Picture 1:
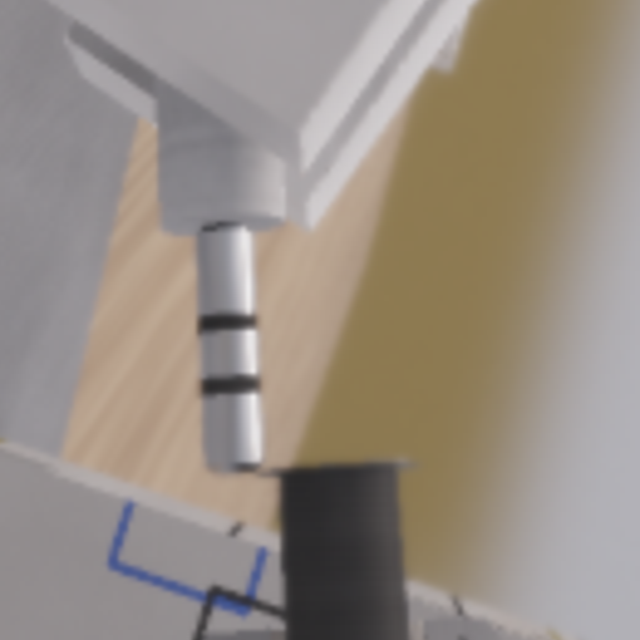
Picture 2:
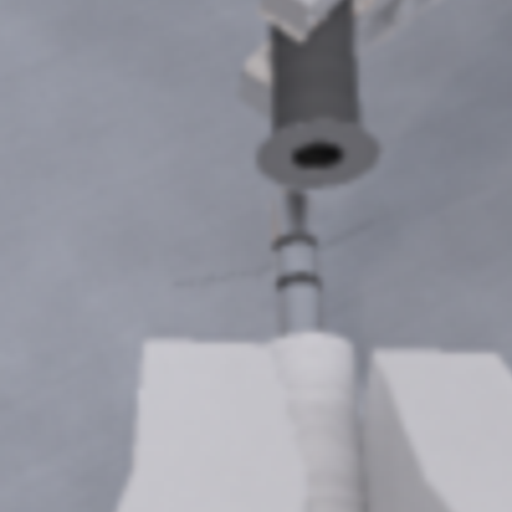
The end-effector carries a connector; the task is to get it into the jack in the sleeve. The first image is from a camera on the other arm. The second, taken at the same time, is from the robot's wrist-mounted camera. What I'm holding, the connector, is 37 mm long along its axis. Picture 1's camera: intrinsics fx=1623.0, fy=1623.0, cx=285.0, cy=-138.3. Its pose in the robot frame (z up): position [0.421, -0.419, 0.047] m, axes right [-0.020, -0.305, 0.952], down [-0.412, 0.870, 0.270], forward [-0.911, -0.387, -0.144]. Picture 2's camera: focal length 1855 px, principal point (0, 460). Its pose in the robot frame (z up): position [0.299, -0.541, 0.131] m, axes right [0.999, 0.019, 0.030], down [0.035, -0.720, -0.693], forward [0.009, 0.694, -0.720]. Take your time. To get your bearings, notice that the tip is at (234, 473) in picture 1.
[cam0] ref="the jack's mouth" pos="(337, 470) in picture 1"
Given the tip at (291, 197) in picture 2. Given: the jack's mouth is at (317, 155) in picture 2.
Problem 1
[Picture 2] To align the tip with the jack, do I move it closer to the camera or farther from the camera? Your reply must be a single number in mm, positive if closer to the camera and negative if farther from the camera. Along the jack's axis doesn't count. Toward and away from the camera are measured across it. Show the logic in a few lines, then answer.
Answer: Picture 2: tip at (291, 197), jack at (317, 155)
Picture 1: tip at (234, 473), jack at (337, 470)
Let g be the gap along the axis, d the offset away from picture 2's camera, and s the offset to the right in picture 2
s ≈ -2.2 mm
In picture 2 it looks 3.1 mm out along the axis: 0.85 g + 0.53 d = 3.1
In picture 1 it looks -5.8 mm across the axis (right is positive): -0.98 d + 0.2 s = -5.8
Solving: g = 0.2 mm, d = 5.5 mm
Answer: 5.5
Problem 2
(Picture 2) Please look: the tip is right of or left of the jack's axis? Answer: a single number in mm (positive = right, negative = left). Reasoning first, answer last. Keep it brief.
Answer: Tip at (291, 197), jack at (317, 155)
Gap along the axis ≈ 0.2 mm
Pushed straight in, it lands at (291, 195)
Its miss has a component of 28.0 px left
Scale that way ≈ 13.01 px/mm
Offset = 28.0 / 13.01 = 2.2 mm
Answer: -2.2
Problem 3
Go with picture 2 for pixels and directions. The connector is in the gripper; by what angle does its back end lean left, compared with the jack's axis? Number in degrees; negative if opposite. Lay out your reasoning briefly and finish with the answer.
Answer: Tip at (291, 197)
20 mm back along its center line: (309, 427)
If it were straight, that would be at (300, 426)
The difference has a component of 8.7 px right
At about 13.48 px/mm, that's 8.7 / 13.48 = 0.6 mm
Its back end leans asin(0.6 / 20) = 2° that way, so its tip points left
Answer: -2
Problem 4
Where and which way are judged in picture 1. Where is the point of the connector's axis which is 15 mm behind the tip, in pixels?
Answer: (222, 209)
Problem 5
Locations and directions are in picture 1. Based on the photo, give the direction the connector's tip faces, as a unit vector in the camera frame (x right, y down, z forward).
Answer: [0.06, 0.92, -0.38]
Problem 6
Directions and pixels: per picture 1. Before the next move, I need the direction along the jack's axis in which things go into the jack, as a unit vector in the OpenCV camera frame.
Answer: [0.05, 0.91, -0.41]
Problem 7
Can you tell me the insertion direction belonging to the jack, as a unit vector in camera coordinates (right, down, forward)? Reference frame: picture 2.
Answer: [0.03, -0.92, 0.39]
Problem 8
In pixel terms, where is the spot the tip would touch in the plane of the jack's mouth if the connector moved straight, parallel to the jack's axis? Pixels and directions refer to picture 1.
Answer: (234, 477)
